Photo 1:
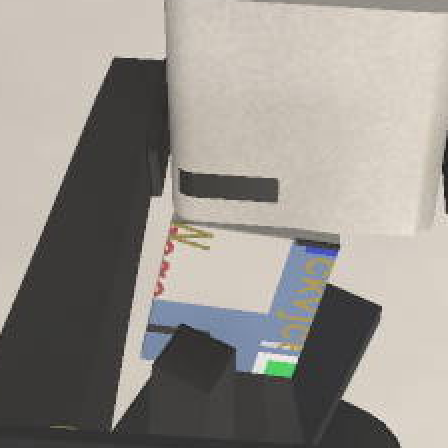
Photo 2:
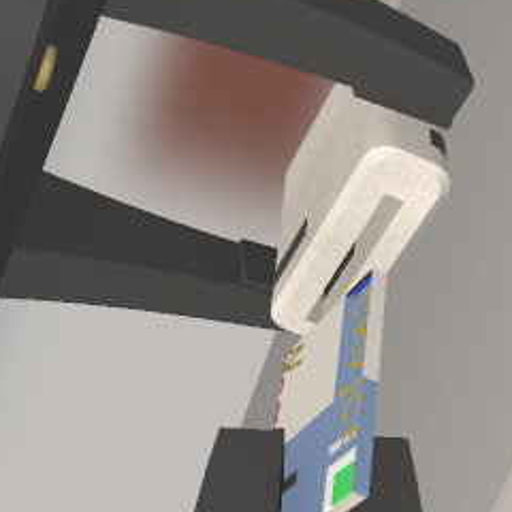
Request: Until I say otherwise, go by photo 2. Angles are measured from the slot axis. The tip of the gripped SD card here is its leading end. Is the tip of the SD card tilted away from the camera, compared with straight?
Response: No
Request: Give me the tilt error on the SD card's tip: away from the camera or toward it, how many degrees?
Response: Toward the camera, 10°
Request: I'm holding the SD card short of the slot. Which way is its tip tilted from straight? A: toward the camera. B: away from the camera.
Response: A
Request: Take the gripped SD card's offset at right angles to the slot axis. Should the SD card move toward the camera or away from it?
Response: toward
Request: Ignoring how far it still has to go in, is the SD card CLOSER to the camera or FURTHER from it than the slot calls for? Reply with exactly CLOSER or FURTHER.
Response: FURTHER
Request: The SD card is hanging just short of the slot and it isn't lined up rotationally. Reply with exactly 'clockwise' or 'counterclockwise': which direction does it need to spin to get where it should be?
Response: counterclockwise
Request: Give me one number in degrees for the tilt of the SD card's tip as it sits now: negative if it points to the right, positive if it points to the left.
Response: -4°
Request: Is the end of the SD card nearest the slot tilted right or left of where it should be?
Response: right
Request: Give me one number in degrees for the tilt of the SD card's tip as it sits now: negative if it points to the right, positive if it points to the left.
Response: -4°
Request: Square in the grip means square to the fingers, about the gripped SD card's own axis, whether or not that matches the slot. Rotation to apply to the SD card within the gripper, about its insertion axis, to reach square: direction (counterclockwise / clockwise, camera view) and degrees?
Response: counterclockwise, 27°
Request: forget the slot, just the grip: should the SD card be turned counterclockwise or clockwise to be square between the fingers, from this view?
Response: counterclockwise
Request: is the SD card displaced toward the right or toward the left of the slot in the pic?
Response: toward the left
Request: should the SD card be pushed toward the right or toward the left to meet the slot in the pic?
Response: toward the right
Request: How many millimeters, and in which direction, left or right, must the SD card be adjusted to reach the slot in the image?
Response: 2.4 mm, right
